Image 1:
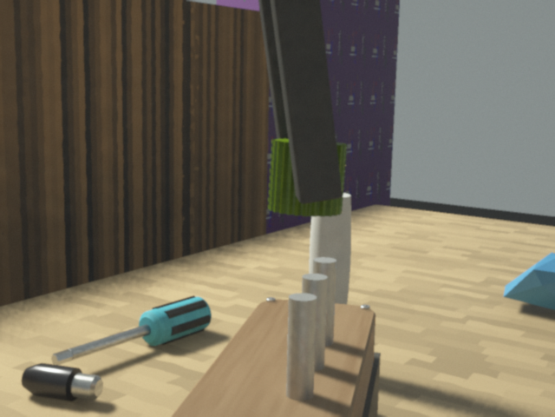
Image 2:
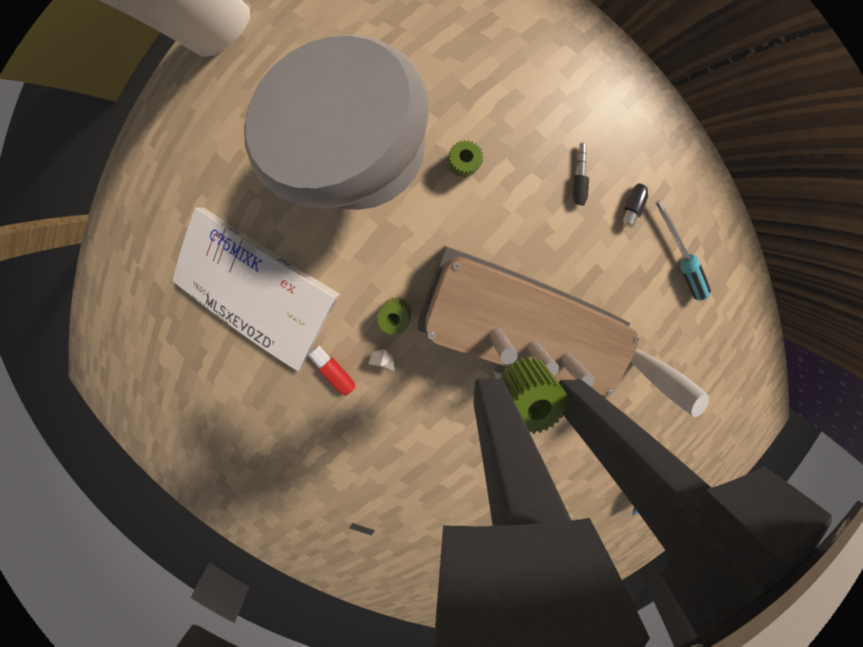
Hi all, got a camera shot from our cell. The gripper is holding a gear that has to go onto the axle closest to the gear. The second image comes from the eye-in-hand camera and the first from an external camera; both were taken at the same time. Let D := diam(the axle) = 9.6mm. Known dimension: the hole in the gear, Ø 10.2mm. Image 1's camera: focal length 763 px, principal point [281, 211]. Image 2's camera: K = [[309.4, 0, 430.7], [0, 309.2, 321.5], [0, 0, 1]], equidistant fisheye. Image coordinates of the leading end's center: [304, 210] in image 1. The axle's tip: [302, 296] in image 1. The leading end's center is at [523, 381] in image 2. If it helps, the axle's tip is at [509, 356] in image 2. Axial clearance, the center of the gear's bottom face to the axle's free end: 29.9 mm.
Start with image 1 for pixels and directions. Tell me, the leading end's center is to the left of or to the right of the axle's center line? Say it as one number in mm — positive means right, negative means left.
0
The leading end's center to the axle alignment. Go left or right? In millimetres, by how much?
0 mm
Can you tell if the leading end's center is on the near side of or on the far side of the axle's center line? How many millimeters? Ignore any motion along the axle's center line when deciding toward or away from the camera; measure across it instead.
0 mm
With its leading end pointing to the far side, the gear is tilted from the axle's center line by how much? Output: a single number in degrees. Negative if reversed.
-1
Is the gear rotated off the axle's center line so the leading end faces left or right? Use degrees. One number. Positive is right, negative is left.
-2
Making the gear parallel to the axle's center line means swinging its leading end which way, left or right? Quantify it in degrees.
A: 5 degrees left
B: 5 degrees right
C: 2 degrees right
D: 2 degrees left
C
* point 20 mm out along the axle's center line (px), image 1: [304, 239]
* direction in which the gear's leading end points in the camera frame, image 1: [-0.06, 0.99, 0.15]
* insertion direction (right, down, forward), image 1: [-0.02, 0.98, 0.17]
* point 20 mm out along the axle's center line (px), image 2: [518, 372]
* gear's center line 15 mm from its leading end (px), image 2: [533, 399]
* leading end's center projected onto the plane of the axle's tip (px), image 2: [509, 356]
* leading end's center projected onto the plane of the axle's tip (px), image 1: [302, 296]
